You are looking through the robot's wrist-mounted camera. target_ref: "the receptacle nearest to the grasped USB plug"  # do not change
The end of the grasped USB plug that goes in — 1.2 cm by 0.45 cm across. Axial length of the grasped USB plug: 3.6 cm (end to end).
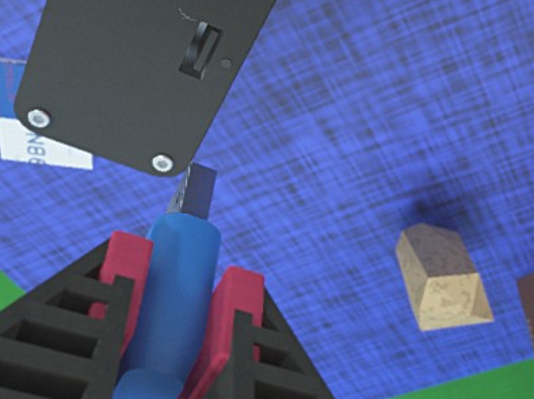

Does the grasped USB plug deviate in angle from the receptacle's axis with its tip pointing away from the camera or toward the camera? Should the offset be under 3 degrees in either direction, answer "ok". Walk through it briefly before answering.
If it were straight, the grasped USB plug would be seen about 42° from end-on
It's seen about 47° from end-on
Its back end leans 47 - 42 = 5° away from the camera, so its tip points toward the camera
Final answer: toward
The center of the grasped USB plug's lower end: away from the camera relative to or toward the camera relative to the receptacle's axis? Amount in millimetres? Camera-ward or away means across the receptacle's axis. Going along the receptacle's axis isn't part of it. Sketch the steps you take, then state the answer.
Tip at (192, 188), receptacle at (200, 51)
Gap along the axis ≈ 34.2 mm
Pushed straight in, it lands at (214, 71)
Its miss has a component of 16.7 px away from the camera
Scale that way ≈ 4.36 px/mm
Offset = 16.7 / 4.36 = 3.8 mm
Final answer: 3.8 mm away
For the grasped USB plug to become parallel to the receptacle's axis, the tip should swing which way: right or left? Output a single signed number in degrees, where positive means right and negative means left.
-1
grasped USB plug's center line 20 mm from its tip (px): (169, 289)
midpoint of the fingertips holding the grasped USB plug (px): (171, 291)
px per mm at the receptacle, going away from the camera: 4.4
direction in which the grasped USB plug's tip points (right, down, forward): [0.02, -0.70, 0.72]
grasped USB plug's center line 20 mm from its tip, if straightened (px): (174, 282)
